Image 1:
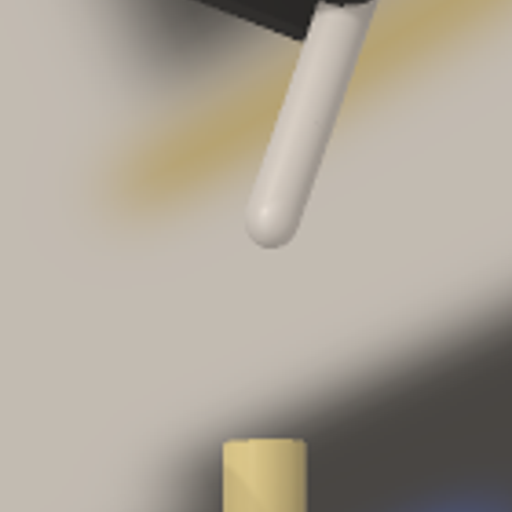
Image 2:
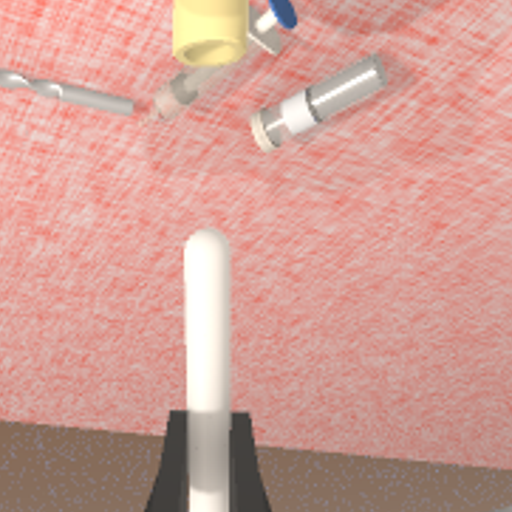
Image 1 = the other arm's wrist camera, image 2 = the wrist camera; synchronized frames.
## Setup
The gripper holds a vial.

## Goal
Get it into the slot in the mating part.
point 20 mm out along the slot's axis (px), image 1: [264, 310]
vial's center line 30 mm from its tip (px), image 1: [328, 57]
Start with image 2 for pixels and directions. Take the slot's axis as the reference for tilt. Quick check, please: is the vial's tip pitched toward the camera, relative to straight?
Yes
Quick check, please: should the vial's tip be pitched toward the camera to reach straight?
No
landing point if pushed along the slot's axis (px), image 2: [209, 53]
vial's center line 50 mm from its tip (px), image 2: [209, 471]
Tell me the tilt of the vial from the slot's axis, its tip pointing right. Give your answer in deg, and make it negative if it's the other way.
-1
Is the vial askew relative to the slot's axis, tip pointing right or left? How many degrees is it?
left, 1 deg
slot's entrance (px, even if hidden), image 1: [264, 442]
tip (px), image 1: [262, 245]
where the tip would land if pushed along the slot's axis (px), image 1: [262, 442]
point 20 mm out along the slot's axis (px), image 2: [208, 173]
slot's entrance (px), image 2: [210, 54]
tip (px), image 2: [207, 229]
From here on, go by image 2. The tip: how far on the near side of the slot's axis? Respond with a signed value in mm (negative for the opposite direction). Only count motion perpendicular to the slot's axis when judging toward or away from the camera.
0.2
